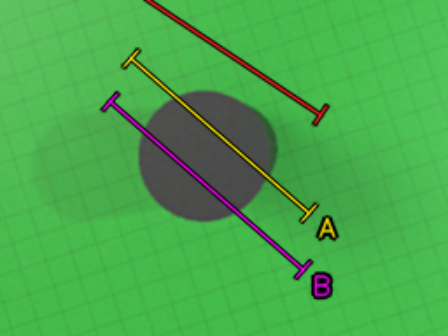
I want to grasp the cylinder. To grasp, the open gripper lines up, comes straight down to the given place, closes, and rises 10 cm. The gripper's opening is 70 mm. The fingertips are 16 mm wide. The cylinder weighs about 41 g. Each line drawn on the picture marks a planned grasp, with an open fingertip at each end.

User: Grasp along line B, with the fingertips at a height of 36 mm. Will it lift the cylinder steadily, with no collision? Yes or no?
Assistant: Yes
